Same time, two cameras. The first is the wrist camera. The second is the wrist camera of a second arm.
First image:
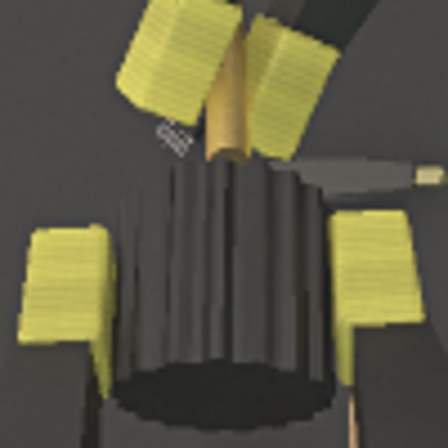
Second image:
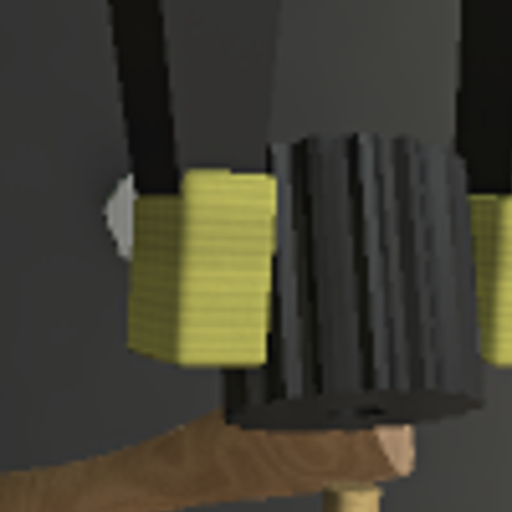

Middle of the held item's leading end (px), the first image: [225, 211]
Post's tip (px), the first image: [229, 164]
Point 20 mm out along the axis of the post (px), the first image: [233, 294]
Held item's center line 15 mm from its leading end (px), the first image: [223, 335]
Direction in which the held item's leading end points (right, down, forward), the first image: [0.01, -0.87, 0.49]
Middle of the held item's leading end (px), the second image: [355, 412]
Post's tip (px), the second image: [352, 487]
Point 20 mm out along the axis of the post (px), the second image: [365, 262]
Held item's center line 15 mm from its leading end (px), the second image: [344, 251]
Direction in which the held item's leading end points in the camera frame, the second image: [0.07, 1.00, -0.04]
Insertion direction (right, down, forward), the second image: [-0.06, 0.97, 0.24]
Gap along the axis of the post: 7 mm
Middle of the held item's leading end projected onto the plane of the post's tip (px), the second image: [350, 484]
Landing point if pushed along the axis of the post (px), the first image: [224, 171]

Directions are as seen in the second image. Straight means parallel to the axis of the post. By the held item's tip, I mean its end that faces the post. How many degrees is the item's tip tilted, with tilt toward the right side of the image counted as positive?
7°

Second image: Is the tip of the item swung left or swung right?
It's swung right.

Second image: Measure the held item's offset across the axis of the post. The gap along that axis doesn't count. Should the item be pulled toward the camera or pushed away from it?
pulled

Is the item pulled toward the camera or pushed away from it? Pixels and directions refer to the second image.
pushed

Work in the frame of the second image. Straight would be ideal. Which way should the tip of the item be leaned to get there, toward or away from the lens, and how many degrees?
Away from the lens, 16°

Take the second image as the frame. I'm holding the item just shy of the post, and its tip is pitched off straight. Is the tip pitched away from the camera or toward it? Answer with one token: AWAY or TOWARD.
TOWARD

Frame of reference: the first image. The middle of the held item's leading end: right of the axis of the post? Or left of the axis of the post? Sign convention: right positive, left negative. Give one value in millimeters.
-1

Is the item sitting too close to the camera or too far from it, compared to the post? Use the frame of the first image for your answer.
Too far

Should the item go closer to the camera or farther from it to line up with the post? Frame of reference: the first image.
Closer
